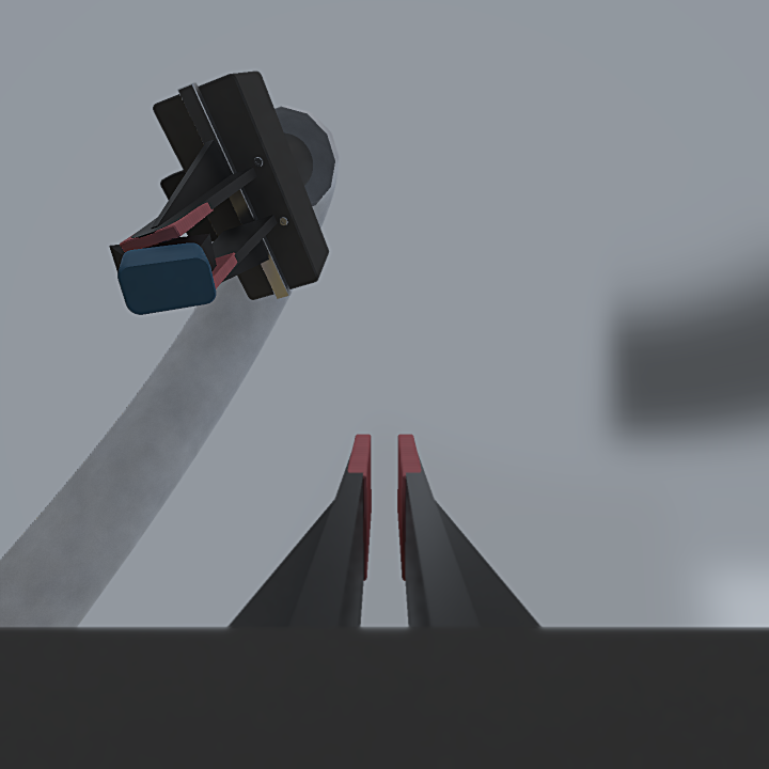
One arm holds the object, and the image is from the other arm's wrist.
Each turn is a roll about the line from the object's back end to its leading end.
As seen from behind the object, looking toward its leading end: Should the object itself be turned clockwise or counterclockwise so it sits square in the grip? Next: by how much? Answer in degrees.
clockwise, 16 degrees
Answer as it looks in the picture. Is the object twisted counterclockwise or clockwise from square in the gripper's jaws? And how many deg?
clockwise, 16 degrees
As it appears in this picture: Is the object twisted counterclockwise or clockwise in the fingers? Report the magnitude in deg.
clockwise, 16 degrees
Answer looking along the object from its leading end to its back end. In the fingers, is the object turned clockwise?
yes
